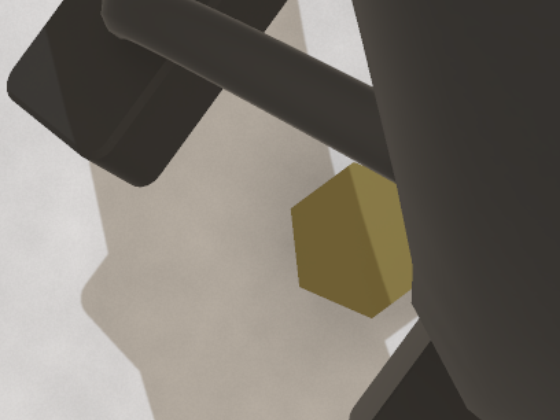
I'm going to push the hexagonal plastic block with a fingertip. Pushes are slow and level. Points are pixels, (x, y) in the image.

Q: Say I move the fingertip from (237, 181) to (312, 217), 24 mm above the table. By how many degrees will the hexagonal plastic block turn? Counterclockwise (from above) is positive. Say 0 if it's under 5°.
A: 0
